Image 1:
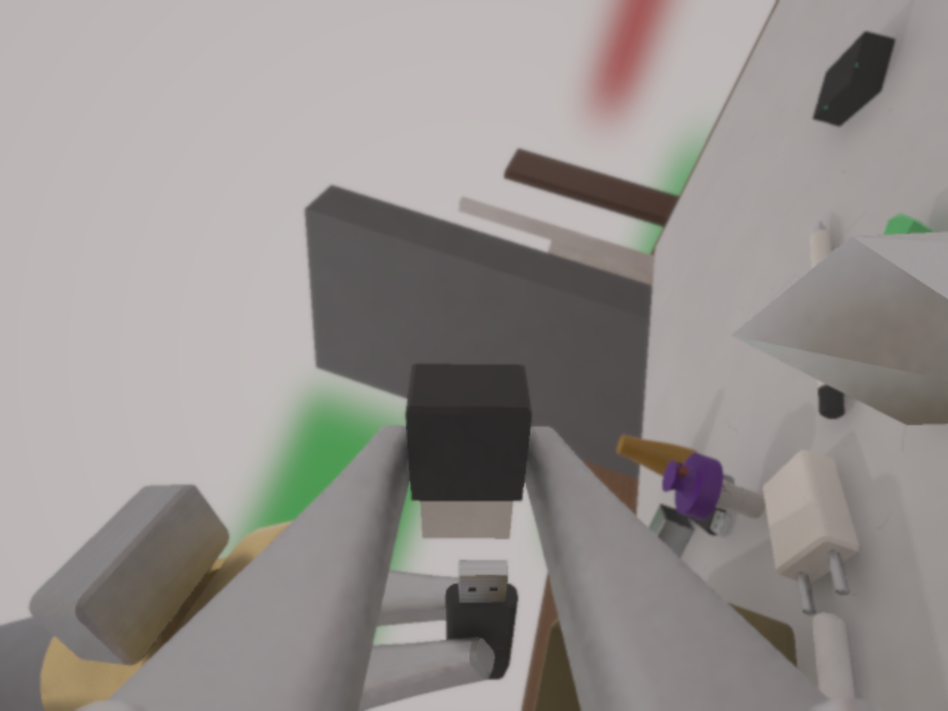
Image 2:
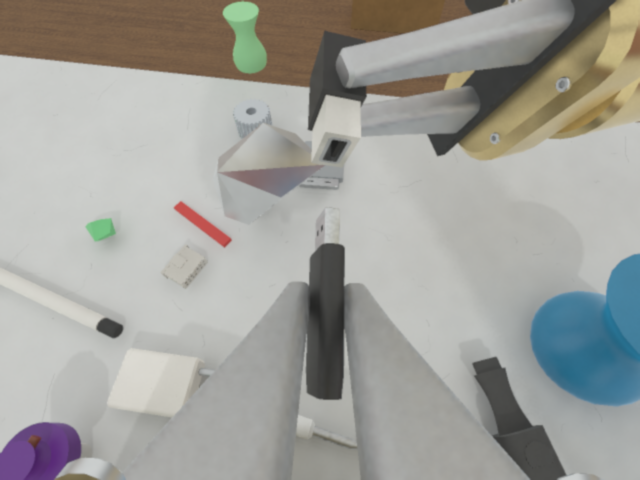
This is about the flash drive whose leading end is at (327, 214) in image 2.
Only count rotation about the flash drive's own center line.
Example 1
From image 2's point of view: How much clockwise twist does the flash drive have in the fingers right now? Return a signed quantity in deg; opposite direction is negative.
15
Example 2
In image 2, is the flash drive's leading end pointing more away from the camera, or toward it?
Away
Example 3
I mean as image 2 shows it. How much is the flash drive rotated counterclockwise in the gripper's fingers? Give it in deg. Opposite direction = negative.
-15
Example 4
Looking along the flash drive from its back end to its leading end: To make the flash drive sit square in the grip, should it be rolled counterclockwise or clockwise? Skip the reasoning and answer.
Counterclockwise
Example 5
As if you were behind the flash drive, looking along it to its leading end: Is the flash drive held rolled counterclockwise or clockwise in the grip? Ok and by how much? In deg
15° clockwise
